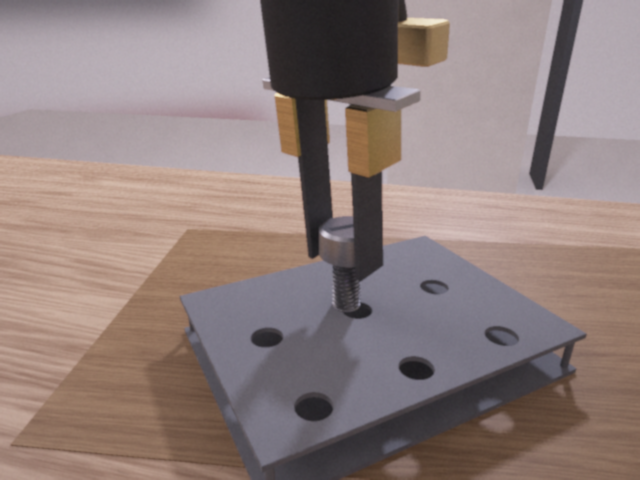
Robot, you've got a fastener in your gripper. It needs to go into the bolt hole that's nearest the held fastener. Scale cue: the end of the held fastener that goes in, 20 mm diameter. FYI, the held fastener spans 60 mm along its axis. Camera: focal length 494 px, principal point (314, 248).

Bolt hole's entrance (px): (357, 310)
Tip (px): (346, 305)
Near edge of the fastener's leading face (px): (345, 312)
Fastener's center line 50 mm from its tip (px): (347, 240)
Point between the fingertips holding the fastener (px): (345, 262)
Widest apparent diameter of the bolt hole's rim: 30 px
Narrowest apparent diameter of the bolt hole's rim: 17 px
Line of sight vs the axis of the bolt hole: 56°
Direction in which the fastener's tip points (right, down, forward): [0.01, 0.89, 0.45]
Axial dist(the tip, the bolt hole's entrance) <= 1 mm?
Yes
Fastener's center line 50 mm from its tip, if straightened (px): (347, 240)
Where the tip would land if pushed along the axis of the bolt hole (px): (346, 305)
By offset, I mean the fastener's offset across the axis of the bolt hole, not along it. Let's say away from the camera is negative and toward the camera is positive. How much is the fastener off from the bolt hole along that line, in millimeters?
-5.5 mm
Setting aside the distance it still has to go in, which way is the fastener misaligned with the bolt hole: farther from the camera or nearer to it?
Farther
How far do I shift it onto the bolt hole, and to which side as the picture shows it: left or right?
7.7 mm to the right
